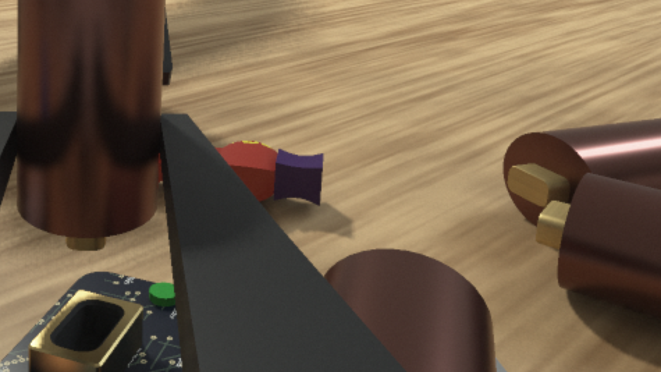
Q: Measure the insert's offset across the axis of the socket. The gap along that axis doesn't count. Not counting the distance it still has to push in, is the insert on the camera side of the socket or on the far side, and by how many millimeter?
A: On the far side, 15 mm.
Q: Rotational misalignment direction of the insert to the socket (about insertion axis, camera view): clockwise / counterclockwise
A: counterclockwise
